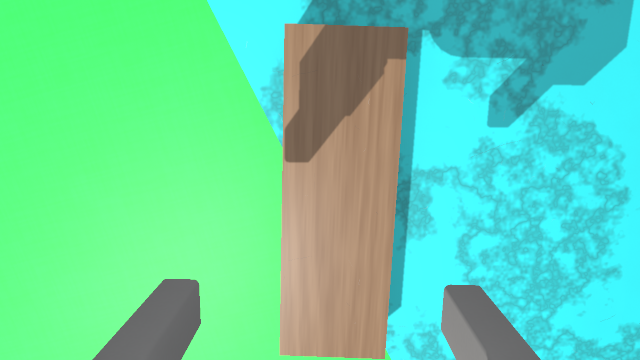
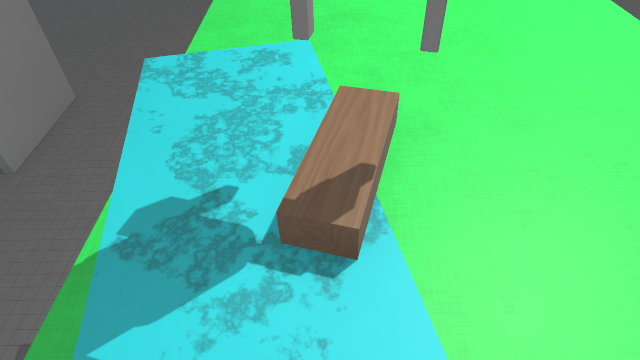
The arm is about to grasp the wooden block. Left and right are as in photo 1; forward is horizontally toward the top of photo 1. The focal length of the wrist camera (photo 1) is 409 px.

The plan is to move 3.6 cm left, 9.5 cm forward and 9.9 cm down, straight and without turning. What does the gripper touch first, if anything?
The wooden block

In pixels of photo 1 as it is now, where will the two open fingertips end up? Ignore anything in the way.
(178, 37) and (328, 40)

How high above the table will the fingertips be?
1.7 cm
